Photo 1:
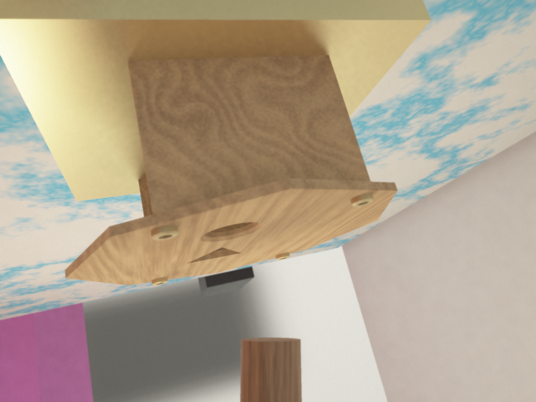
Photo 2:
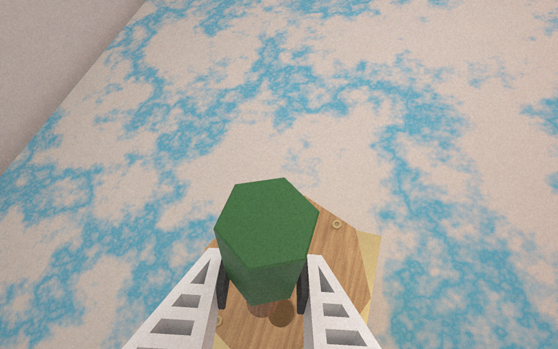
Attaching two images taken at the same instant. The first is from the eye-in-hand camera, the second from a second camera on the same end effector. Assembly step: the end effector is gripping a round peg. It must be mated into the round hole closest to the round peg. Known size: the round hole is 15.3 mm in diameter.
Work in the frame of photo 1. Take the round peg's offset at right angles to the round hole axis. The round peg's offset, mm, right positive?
4 mm
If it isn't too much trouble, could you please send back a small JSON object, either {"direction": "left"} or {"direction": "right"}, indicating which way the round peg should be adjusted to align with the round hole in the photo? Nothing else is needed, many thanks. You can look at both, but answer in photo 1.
{"direction": "left"}
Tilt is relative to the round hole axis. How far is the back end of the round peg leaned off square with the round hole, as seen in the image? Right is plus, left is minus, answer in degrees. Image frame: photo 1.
-13.6°
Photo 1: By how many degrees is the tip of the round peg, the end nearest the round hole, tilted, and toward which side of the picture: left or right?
13.6° to the right
